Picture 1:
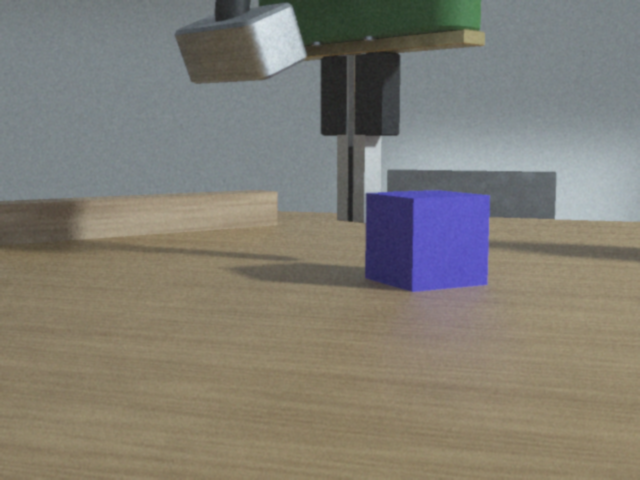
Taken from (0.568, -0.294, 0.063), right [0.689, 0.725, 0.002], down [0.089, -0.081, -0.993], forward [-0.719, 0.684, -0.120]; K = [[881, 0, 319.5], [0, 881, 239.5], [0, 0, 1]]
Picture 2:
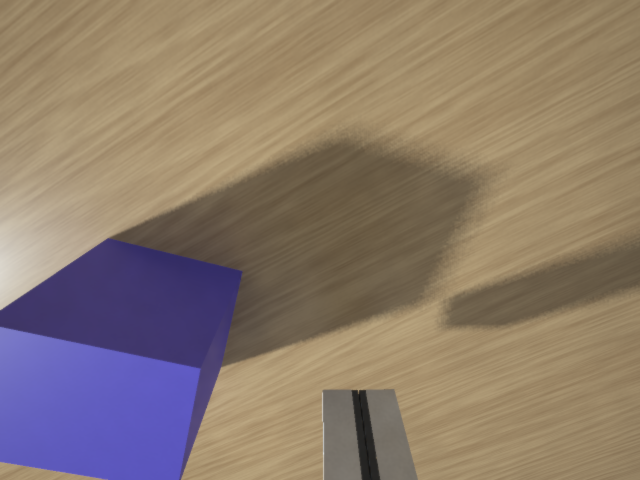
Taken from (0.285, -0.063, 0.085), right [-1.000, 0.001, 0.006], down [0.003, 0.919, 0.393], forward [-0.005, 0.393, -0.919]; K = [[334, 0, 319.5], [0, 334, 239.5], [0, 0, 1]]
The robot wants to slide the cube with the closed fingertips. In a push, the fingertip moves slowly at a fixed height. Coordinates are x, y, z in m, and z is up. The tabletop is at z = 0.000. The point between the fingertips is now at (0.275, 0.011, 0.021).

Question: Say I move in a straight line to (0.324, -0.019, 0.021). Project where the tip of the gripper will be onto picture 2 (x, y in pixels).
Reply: (147, 310)

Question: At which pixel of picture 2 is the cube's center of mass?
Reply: (139, 352)

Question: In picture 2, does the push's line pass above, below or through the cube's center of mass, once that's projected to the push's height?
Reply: Above it

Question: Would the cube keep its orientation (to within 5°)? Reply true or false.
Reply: false

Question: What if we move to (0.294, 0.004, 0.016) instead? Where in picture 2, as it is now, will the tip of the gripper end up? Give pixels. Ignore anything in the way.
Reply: (285, 369)

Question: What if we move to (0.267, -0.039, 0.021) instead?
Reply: (407, 223)
